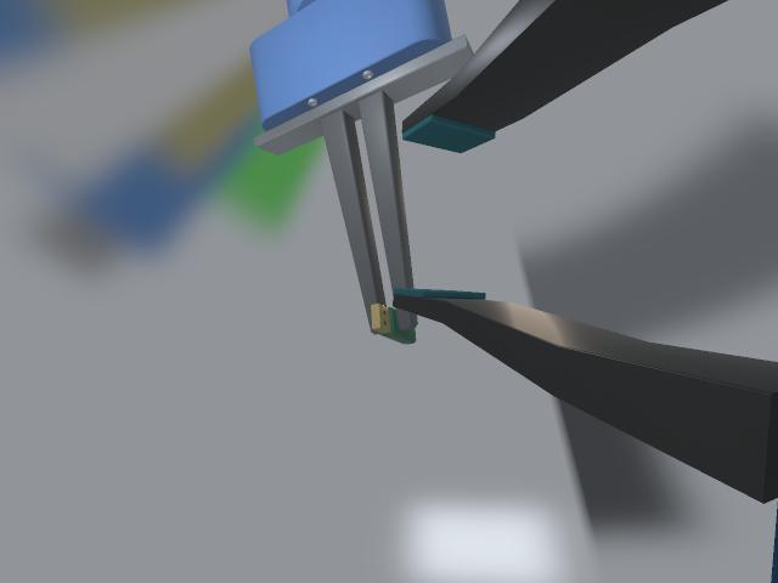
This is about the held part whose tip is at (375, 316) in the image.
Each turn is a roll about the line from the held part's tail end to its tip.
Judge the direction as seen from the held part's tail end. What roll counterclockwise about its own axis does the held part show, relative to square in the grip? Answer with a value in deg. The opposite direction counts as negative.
-1
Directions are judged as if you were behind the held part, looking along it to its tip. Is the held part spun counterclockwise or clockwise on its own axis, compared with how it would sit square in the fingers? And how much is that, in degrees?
Clockwise, 1°
